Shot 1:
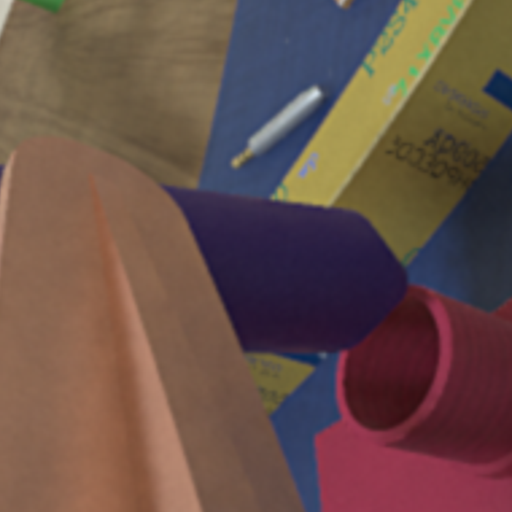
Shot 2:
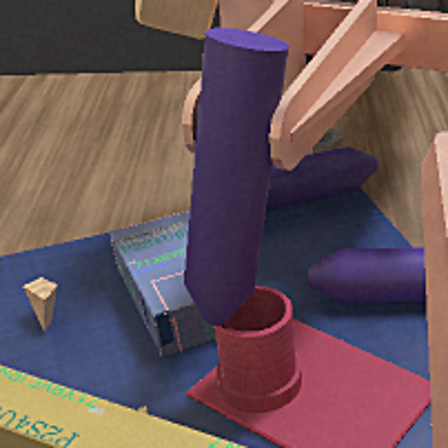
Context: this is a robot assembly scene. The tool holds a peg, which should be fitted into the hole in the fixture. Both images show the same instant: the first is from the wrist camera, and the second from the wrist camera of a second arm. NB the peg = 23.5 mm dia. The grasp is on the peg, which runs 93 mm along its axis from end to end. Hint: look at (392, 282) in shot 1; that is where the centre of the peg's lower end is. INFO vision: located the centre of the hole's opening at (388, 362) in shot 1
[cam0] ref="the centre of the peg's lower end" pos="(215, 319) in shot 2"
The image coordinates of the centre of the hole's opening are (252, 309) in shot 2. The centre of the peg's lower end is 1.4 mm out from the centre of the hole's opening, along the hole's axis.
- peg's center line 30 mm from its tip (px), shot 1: (261, 276)
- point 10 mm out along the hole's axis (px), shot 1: (347, 349)
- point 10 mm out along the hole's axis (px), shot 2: (250, 287)
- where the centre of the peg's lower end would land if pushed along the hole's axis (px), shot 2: (215, 322)
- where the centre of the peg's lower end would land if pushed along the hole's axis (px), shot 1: (397, 285)
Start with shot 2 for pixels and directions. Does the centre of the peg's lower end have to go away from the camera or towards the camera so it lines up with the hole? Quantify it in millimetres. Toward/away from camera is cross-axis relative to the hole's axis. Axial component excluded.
away, 5 mm
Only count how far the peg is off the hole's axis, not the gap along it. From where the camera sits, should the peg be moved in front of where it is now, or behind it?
behind
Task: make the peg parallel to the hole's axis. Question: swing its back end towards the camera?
yes
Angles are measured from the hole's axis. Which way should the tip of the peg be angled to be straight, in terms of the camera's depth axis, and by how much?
Away from the camera, 7°
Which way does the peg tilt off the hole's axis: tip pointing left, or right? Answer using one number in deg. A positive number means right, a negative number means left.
-12
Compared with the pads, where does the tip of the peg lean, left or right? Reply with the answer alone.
left
